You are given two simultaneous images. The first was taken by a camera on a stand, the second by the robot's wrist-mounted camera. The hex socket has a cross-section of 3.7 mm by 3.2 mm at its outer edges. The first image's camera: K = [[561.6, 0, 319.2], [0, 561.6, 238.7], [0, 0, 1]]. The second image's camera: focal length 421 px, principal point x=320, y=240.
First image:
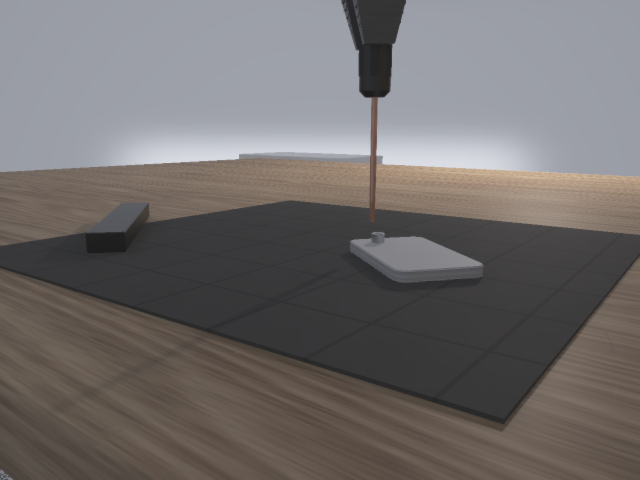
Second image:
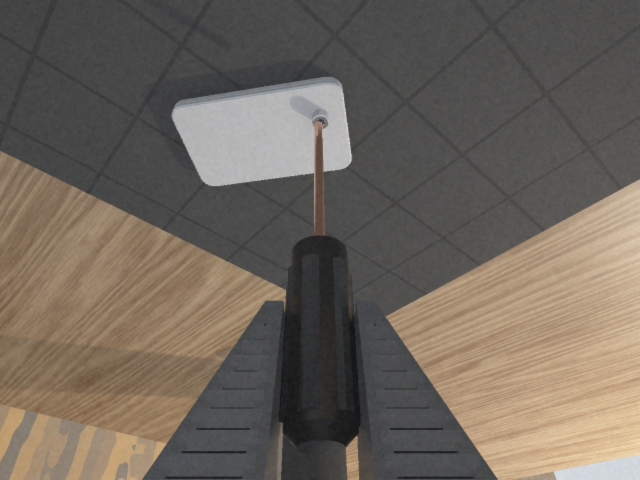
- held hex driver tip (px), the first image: x=372, y=221
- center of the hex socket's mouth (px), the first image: x=378, y=233
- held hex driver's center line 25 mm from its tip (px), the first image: x=373, y=173
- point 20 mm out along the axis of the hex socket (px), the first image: x=379, y=195
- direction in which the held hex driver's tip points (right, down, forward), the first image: [0.00, 0.98, 0.19]
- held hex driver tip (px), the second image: x=318, y=124
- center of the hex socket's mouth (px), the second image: x=320, y=122
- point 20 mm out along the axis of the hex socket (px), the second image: x=320, y=152
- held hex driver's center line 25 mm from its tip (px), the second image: x=318, y=164
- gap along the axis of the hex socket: 7 mm
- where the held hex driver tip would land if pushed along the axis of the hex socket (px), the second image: x=318, y=115
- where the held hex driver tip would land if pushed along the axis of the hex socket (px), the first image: x=371, y=233
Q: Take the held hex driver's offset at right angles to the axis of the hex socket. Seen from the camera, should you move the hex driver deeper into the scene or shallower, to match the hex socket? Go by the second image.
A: Deeper
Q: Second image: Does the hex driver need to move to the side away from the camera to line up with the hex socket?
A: Yes
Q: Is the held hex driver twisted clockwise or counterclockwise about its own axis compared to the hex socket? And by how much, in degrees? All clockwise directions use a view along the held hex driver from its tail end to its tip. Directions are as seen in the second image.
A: Unclear from this view: somewhere between 4° clockwise and 29° counterclockwise. I'd look again from closer, or from another side.
